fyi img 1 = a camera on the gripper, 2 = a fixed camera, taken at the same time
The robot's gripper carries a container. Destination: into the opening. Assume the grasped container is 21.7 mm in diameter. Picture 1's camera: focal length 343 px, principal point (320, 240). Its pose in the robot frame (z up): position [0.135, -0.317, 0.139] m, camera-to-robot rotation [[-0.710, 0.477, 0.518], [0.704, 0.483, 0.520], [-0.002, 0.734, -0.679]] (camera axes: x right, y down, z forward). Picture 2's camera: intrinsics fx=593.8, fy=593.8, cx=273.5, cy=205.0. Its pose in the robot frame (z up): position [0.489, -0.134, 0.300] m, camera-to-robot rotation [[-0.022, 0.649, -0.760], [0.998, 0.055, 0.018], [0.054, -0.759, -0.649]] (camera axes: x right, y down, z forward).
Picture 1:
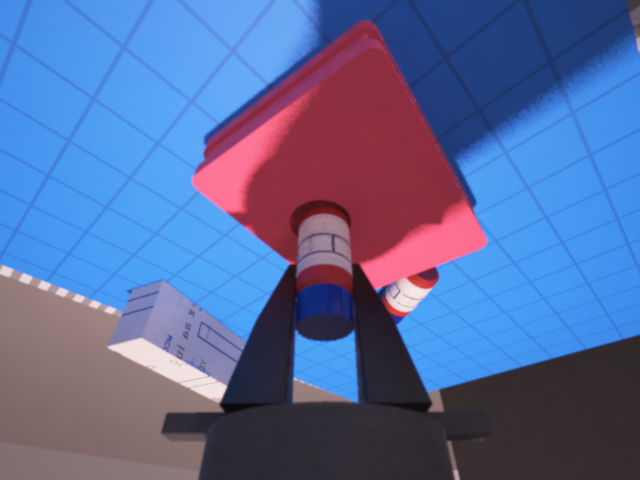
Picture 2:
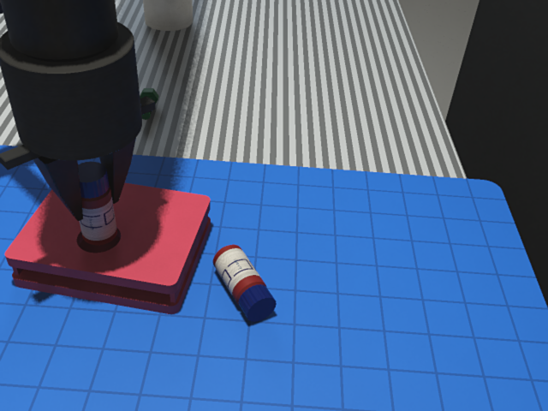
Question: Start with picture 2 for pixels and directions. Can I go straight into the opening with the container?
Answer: Yes. It's lined up and straight, so guide it straight in.
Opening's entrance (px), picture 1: (320, 223)
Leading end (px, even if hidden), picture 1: (323, 222)
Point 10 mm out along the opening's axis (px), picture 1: (320, 239)
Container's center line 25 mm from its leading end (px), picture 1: (324, 266)
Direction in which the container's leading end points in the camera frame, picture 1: [0.00, -0.74, 0.67]
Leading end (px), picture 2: (100, 235)
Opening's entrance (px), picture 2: (98, 237)
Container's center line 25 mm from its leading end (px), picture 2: (95, 206)
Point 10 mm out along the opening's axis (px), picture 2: (96, 226)
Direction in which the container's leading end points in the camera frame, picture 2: [-0.06, 0.75, 0.65]
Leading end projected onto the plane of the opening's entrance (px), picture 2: (100, 235)
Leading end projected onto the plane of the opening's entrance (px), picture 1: (323, 222)
